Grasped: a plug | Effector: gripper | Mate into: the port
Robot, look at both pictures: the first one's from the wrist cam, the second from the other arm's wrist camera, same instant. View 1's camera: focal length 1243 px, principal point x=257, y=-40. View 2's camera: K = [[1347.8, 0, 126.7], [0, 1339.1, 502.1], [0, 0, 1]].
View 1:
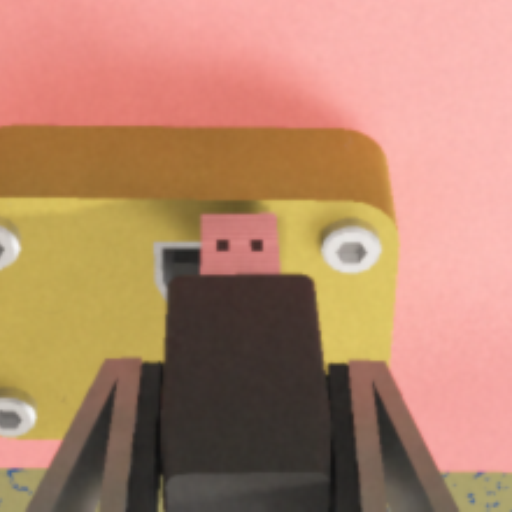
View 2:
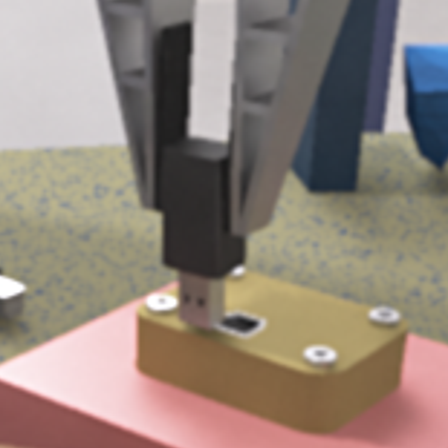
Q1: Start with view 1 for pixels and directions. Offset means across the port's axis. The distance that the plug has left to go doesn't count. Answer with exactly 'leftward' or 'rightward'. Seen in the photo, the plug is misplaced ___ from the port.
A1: rightward

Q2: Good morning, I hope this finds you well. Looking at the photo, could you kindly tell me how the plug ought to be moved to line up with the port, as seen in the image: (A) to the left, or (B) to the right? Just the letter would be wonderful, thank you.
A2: A

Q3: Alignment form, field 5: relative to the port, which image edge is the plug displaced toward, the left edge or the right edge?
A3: Right edge

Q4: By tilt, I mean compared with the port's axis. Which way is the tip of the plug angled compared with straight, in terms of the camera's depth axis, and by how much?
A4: Away from the camera, 2.9°

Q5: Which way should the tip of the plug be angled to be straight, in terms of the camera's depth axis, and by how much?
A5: Toward the camera, 2.9°

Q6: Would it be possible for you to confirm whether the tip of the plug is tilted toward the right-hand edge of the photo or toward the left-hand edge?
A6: It is tilted toward the left-hand edge.

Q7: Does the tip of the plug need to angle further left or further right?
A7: Further right

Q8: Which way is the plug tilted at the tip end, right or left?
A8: Left

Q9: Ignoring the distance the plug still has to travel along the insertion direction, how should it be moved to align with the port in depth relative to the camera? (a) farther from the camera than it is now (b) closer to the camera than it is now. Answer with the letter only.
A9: a

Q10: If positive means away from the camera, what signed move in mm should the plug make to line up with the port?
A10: +6.9 mm
